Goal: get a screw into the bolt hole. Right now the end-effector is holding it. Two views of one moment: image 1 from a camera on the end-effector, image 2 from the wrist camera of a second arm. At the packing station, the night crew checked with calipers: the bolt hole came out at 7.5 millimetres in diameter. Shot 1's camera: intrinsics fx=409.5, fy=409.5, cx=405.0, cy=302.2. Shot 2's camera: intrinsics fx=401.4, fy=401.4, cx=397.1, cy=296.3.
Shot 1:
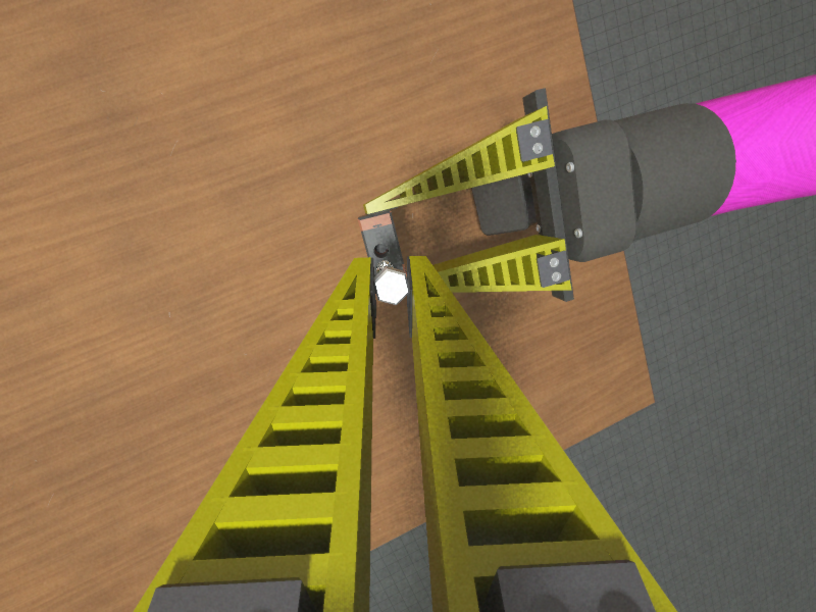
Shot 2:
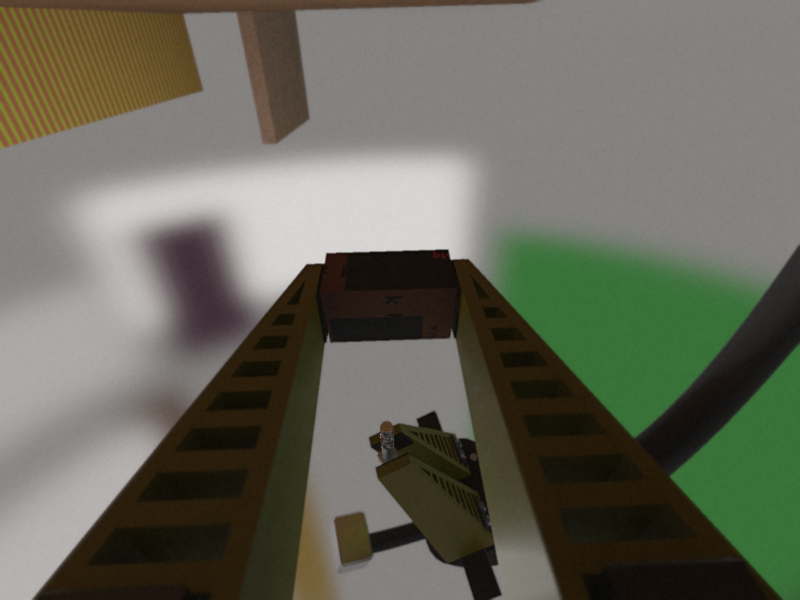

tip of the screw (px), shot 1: (384, 268)
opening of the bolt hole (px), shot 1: (381, 250)
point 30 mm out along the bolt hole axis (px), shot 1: (381, 260)
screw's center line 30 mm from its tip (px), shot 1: (391, 287)
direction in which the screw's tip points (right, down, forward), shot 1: [-0.12, -0.25, 0.96]
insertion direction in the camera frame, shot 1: [-0.06, -0.26, 0.96]
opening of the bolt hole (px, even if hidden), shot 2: (389, 319)
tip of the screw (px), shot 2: (386, 426)
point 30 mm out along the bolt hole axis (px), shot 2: (391, 373)
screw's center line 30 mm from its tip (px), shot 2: (388, 459)
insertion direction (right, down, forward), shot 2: [-0.01, -0.71, -0.70]
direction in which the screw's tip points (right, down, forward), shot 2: [-0.02, -0.75, -0.66]
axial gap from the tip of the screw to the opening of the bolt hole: 68.0 mm
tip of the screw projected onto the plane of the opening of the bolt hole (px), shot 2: (380, 323)
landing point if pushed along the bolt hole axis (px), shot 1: (382, 244)

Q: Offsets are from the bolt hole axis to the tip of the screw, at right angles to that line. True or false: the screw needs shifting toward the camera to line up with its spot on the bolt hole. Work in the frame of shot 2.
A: False

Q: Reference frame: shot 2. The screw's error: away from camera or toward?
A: Toward the camera.

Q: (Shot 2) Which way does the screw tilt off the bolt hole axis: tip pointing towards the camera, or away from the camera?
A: away

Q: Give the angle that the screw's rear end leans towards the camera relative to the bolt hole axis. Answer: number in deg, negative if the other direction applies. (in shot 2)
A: +3

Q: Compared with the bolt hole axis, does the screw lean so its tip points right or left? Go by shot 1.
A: left

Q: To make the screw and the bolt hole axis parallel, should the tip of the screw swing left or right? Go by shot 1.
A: right
